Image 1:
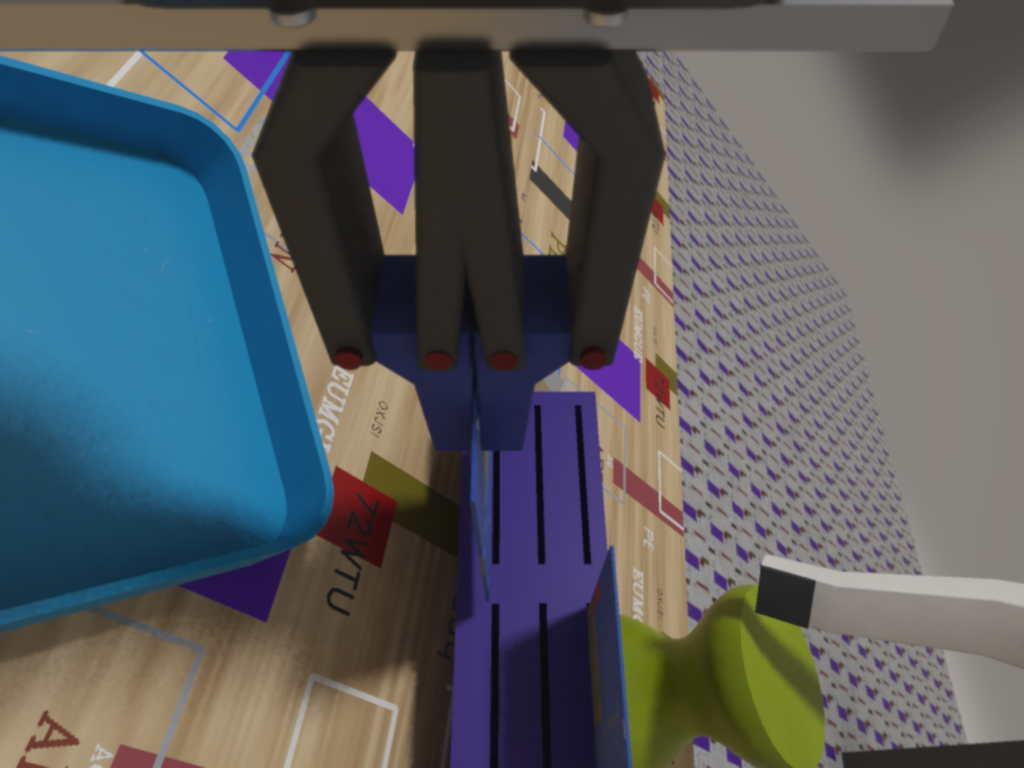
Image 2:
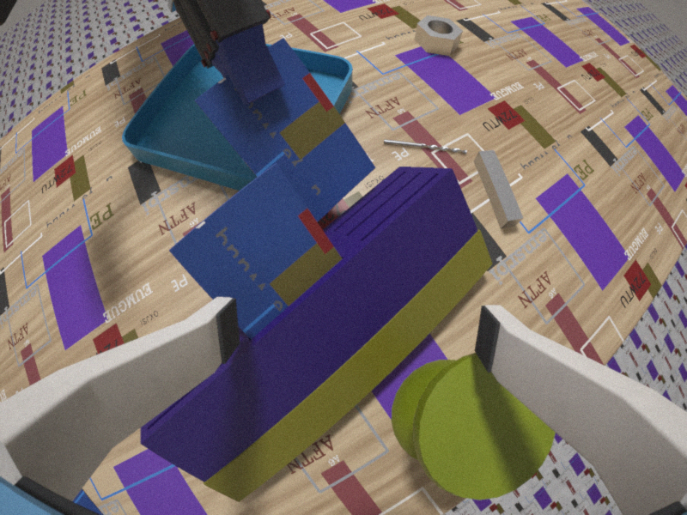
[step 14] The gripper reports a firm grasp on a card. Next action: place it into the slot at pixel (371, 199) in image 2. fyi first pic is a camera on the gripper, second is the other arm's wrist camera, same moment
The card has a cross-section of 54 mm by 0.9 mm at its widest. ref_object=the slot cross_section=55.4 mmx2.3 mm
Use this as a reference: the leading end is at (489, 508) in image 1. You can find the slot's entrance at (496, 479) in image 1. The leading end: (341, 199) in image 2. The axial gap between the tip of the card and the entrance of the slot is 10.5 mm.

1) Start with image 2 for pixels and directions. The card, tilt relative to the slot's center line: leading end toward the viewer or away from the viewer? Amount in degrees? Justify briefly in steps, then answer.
If it were straight, the card would be seen about 70° from end-on
It's seen about 69° from end-on
Its rear end leans 70 - 69 = 1° toward the viewer, so its leading end points away from the viewer
=> 1 degree away
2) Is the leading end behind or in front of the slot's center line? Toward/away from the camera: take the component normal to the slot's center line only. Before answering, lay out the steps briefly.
Image 2: leading end at (341, 199), slot at (371, 199)
Image 1: leading end at (489, 508), slot at (496, 479)
Let g be the gap along the axis, d the offset away from image 2's camera, and s the offset to the right in image 2
s ≈ -13.7 mm
In image 2 it looks 8.1 mm out along the axis: 0.93 g + 0.38 d + 0.01 s = 8.1
In image 1 it looks -2.4 mm across the axis (right is positive): -0.91 d + 0.42 s = -2.4
Solving: g = 10.4 mm, d = -3.7 mm
=> In front
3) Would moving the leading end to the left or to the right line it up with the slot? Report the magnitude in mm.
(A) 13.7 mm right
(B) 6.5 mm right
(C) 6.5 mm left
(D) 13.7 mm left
A
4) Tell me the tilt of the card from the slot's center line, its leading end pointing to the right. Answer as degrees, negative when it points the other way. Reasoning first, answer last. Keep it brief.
Leading end at (341, 199)
50 mm back along its center line: (284, 123)
If it were straight, that would be at (290, 119)
The difference has a component of 7.0 px to the left
At about 2.06 px/mm, that's 7.0 / 2.06 = 3.4 mm
Its rear end leans asin(3.4 / 50) = 4° that way, so its leading end points to the right
=> 4
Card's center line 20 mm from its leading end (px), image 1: (487, 485)
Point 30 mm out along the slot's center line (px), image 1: (495, 435)
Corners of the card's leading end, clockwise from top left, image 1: (489, 429), (491, 429), (489, 596), (486, 596)
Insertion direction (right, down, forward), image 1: [0.00, 0.53, 0.85]
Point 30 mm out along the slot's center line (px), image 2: (344, 153)
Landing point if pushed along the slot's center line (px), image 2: (351, 214)
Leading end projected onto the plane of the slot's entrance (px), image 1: (489, 521)
